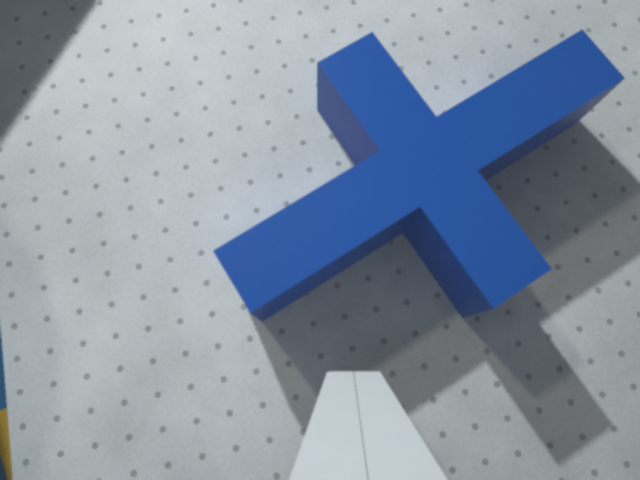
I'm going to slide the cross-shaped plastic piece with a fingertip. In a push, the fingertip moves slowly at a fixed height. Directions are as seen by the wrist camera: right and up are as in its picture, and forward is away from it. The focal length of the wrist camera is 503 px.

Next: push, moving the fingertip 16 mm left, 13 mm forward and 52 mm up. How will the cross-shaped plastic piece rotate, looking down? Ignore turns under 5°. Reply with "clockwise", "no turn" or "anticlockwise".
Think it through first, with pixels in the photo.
The push goes from (352, 381) to (298, 197).
In the photo, it goes mostly up.
The center of mass is at (418, 178).
The push's line passes left of the center of mass.
Pushing up, left of the center of mass, turns it clockwise.
Answer: clockwise

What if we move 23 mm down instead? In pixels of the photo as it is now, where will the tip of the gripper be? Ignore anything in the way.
(353, 465)
